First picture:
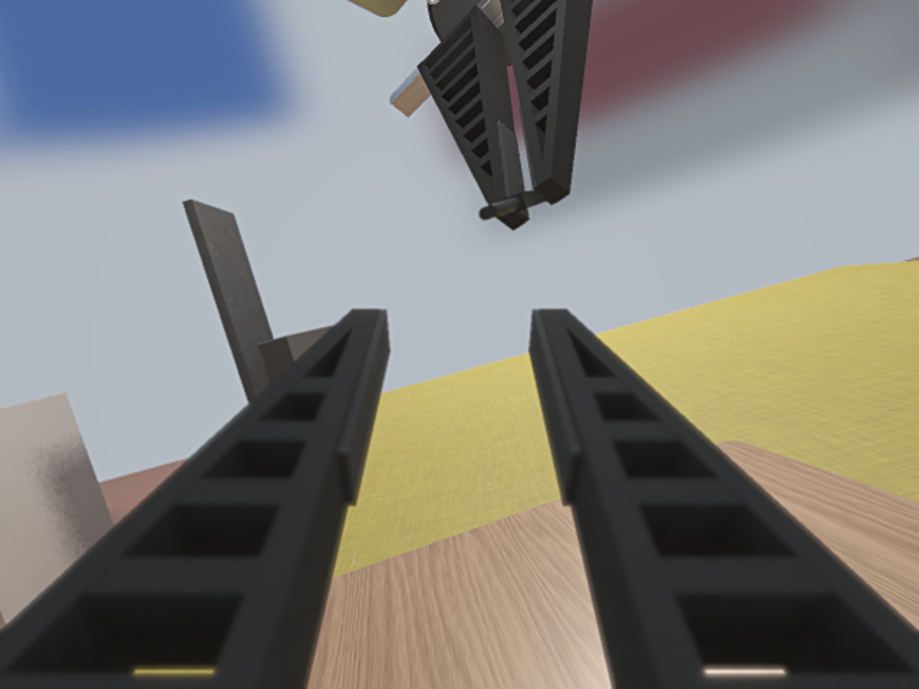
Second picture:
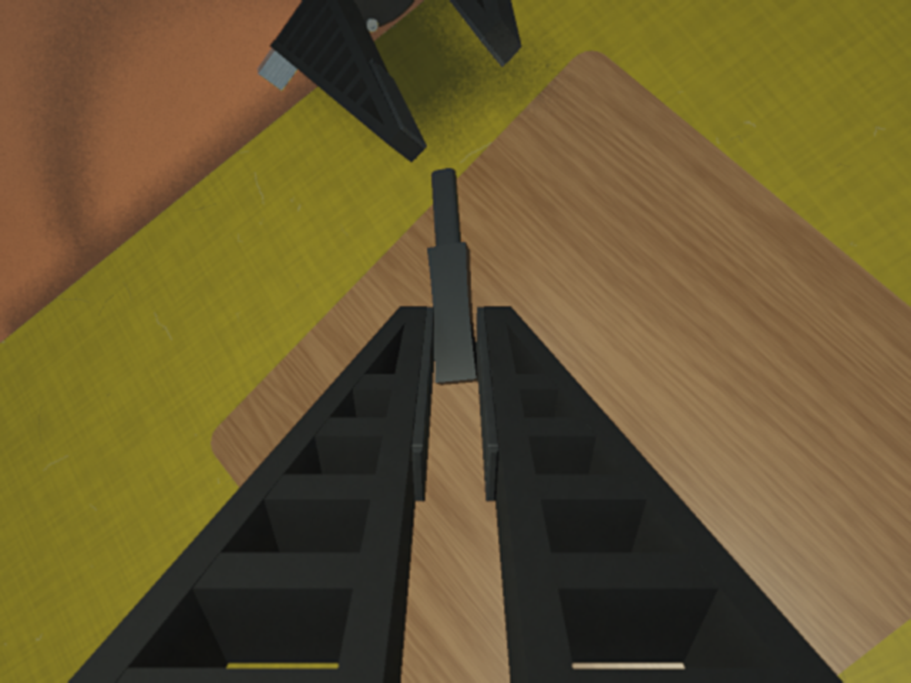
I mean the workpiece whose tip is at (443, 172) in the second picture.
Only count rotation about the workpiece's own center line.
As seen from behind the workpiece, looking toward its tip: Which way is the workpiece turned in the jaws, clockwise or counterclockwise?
Counterclockwise
